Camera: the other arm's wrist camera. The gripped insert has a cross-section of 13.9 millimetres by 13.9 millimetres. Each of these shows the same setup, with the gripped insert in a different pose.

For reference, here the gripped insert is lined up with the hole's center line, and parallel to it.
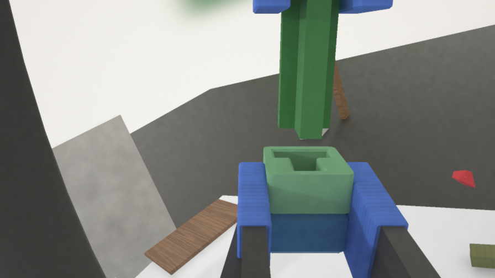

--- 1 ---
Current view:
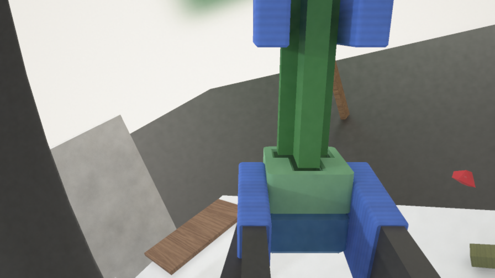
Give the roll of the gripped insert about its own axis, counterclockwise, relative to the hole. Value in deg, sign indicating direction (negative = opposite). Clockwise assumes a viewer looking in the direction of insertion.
0

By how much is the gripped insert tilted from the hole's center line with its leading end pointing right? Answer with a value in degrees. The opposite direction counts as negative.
0

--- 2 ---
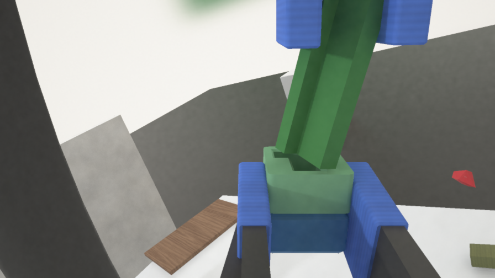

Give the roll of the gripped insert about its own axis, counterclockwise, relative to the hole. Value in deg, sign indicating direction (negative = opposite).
28

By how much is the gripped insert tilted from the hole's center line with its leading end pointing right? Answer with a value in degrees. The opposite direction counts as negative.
-12

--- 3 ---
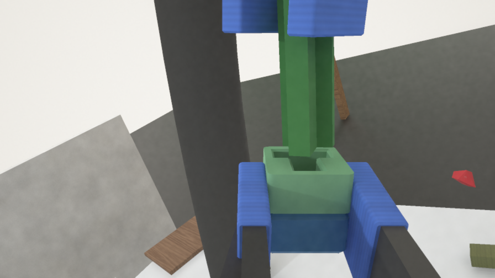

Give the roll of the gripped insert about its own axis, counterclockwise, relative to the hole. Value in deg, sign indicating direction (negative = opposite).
-21

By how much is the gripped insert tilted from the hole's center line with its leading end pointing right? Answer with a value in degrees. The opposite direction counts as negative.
4

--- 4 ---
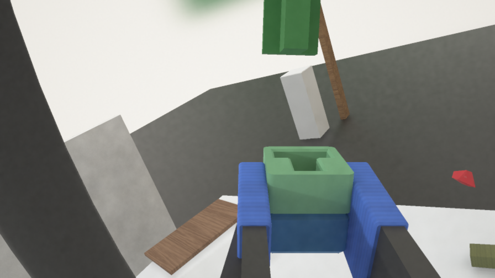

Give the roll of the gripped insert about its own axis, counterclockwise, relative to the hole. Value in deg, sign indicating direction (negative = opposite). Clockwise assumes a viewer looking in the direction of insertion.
0

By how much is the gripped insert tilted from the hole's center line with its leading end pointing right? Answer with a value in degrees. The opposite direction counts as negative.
0

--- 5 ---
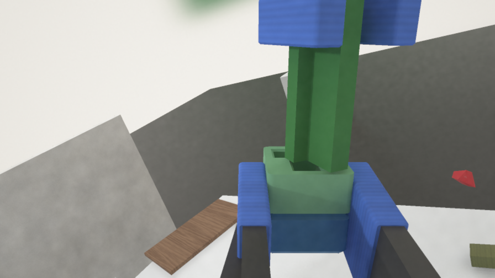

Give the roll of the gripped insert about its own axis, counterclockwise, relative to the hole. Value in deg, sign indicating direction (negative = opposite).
27

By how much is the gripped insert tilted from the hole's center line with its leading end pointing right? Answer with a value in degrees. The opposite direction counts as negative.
0
